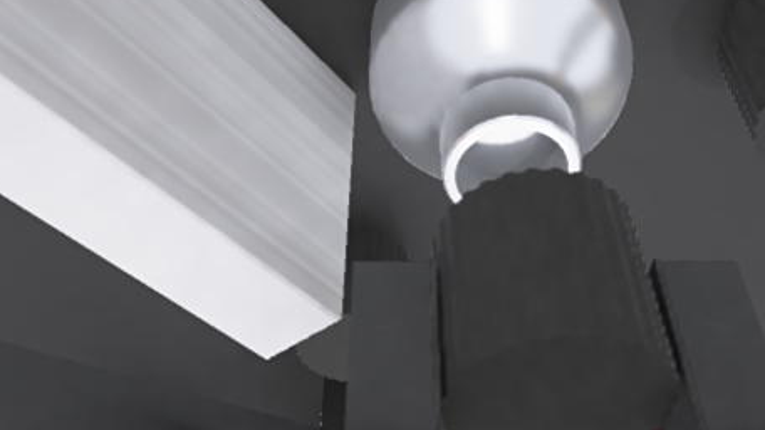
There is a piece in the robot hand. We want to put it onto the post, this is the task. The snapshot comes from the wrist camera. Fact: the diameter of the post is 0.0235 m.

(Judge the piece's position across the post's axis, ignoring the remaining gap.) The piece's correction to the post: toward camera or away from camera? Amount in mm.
Away from camera, 7.2 mm.
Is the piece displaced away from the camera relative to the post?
No
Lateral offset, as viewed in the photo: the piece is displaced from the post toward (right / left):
Right
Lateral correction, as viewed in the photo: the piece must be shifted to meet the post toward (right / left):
Left
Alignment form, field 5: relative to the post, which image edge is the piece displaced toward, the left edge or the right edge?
Right edge
